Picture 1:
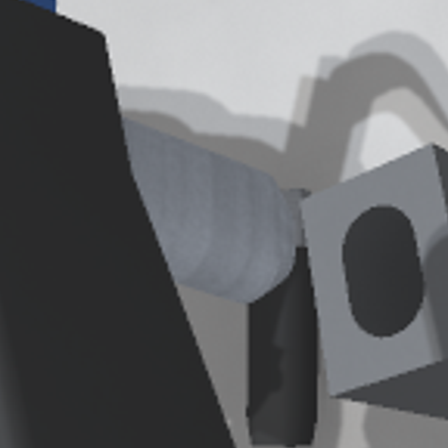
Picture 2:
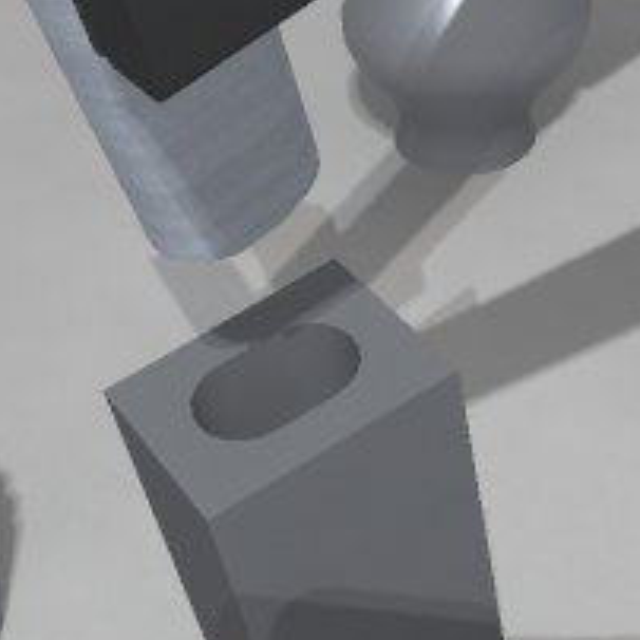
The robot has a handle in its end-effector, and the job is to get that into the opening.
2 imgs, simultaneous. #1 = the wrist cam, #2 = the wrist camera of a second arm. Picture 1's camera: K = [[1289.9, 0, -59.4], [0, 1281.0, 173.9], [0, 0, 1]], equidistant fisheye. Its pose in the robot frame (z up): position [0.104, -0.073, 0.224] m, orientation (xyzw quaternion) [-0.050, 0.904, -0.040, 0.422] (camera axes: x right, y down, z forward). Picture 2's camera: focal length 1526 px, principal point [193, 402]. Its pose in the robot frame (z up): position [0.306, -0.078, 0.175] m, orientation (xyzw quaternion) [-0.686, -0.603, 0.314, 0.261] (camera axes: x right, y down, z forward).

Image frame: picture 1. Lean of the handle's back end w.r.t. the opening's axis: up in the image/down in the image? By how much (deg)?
1 degree up

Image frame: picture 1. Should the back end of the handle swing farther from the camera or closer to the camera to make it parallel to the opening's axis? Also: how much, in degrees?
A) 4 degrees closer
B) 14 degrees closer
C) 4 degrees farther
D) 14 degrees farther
B

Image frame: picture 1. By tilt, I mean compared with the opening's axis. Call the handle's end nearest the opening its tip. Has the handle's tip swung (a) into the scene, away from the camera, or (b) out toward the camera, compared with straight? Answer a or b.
b

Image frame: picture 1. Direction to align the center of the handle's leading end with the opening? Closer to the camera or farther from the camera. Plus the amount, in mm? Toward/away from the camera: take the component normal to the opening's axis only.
1 mm closer

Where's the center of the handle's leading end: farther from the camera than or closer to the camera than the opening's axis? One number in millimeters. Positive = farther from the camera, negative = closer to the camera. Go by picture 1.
1
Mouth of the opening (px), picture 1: [382, 270]
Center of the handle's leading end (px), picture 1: [277, 246]
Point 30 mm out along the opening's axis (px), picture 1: [246, 222]
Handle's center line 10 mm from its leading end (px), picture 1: [212, 223]
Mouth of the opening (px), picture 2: [275, 380]
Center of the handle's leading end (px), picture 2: [241, 217]
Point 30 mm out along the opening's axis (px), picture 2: [206, 143]
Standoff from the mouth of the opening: 22 mm
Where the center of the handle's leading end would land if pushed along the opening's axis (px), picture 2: [289, 384]
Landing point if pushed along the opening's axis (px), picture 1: [373, 279]

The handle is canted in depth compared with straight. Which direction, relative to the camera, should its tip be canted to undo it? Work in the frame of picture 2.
Toward the camera

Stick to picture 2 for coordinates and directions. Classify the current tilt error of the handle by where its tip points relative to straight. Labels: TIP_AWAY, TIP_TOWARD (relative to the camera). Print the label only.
TIP_AWAY
